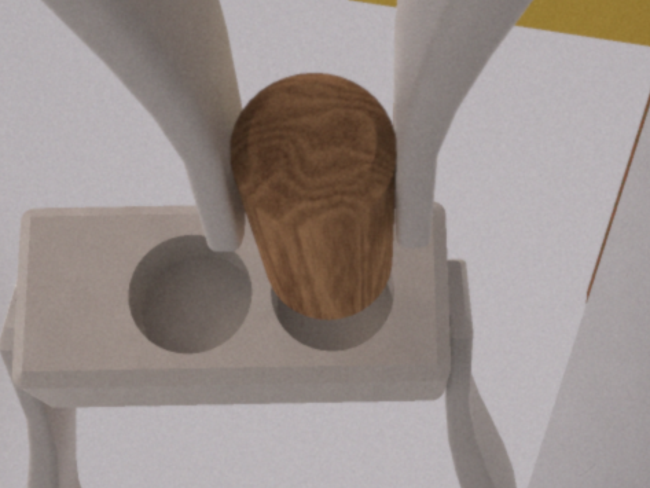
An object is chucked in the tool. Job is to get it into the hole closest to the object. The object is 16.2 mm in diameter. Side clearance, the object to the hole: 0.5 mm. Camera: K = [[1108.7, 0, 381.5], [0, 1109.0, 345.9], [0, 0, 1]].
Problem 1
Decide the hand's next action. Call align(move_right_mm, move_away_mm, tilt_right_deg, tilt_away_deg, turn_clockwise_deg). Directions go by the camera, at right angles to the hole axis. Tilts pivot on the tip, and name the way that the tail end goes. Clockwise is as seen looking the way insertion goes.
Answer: align(-0.1, -0.3, 0, 0, 0)

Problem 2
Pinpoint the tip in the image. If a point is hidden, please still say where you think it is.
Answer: [329, 262]

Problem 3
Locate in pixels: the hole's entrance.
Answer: [332, 291]

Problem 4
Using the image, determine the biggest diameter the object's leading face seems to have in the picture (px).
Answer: 95 px

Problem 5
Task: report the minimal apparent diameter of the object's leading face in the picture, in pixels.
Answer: 90 px

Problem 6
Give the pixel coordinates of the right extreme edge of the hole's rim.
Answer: [393, 282]

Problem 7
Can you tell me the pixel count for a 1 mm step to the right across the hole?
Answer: 7.2

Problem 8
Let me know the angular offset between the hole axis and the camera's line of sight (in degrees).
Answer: 16°

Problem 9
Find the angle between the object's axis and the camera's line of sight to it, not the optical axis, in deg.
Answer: 18°

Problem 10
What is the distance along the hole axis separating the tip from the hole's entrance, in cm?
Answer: 1.20 cm

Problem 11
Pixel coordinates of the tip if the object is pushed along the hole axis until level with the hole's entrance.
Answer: [333, 288]
